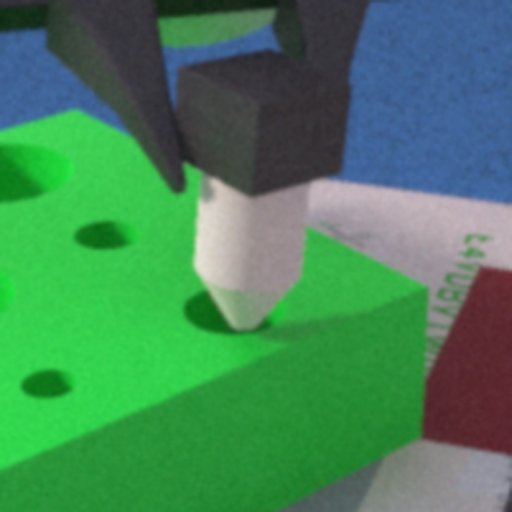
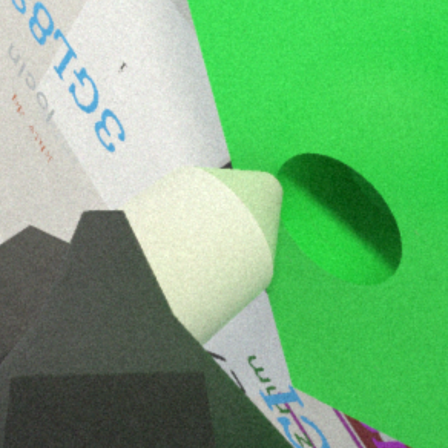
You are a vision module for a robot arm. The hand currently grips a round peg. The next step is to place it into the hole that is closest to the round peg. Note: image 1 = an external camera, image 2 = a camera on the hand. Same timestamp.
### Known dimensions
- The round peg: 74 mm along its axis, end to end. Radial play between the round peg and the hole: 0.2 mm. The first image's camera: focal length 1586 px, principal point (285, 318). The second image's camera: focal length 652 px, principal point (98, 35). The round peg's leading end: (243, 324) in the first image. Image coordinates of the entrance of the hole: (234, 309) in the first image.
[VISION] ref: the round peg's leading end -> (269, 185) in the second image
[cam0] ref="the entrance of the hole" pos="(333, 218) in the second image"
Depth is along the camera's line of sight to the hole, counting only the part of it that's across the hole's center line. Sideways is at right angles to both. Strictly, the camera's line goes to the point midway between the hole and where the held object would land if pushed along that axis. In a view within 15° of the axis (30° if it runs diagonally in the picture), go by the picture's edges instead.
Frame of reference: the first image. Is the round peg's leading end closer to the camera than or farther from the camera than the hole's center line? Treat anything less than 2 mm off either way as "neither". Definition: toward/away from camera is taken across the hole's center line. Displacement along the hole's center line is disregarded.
Closer

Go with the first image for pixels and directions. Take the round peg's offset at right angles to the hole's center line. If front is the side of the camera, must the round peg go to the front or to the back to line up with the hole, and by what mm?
To the back, 14.1 mm.

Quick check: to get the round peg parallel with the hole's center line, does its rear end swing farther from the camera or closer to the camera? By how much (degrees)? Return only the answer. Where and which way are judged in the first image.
1° closer

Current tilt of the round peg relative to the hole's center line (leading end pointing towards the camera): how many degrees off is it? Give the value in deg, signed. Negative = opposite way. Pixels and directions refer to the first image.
1

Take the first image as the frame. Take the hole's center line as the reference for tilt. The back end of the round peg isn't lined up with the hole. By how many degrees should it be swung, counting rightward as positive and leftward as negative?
-5°

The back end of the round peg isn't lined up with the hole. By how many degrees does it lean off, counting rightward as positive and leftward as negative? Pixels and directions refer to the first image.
+5°
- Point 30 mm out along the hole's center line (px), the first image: (233, 215)
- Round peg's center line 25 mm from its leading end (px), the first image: (250, 244)
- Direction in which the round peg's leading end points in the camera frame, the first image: [-0.09, 0.88, 0.46]
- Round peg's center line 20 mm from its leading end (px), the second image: (207, 235)
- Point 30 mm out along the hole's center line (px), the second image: (238, 295)
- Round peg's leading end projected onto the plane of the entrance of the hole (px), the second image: (277, 180)
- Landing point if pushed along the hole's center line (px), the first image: (243, 333)
